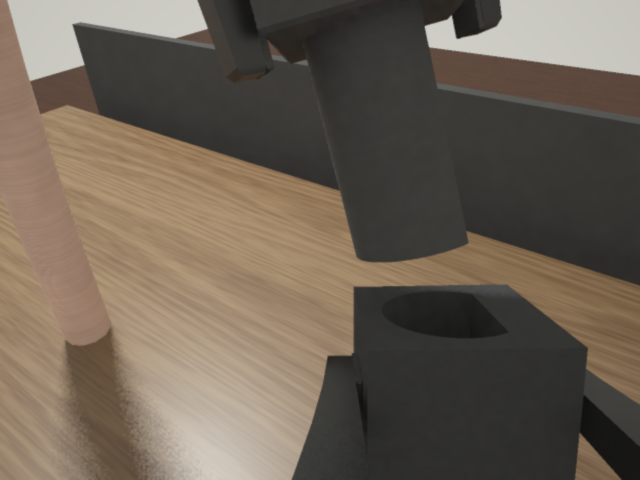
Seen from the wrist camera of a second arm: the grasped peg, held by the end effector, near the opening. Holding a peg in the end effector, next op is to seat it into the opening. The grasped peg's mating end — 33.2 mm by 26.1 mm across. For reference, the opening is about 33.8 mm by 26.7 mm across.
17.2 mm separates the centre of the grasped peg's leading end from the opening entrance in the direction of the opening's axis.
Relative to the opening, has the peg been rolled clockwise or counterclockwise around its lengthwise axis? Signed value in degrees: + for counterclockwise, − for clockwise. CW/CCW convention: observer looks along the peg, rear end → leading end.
-3
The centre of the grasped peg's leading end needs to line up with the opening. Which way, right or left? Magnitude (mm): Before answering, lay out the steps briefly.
Leading end at [419, 240], opening at [449, 311]
Gap along the axis ≈ 17.2 mm
Pushed straight in, it lands at [417, 304]
Its miss has a component of 32.1 px left
Scale that way ≈ 4.01 px/mm
Offset = 32.1 / 4.01 = 8.0 mm
Answer: Right, 8.0 mm
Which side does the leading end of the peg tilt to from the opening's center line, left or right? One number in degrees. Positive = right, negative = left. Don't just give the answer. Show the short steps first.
Leading end at [419, 240]
50 mm back along its center line: [374, 38]
If it were straight, that would be at [424, 31]
The difference has a component of 49.1 px left
At about 4.31 px/mm, that's 49.1 / 4.31 = 11.4 mm
Its rear end leans asin(11.4 / 50) = 13° that way, so its leading end points right
Answer: 13
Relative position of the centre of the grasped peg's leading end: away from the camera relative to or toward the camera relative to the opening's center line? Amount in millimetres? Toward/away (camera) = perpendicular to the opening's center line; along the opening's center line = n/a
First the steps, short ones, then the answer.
Leading end at [419, 240], opening at [449, 311]
Gap along the axis ≈ 17.2 mm
Pushed straight in, it lands at [417, 304]
Its miss has a component of 5.2 px away from the camera
Scale that way ≈ 1.29 px/mm
Offset = 5.2 / 1.29 = 4.0 mm
Answer: Away, 4.0 mm
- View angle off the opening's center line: 71°
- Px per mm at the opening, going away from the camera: 1.3
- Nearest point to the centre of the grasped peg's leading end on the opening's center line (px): [452, 244]
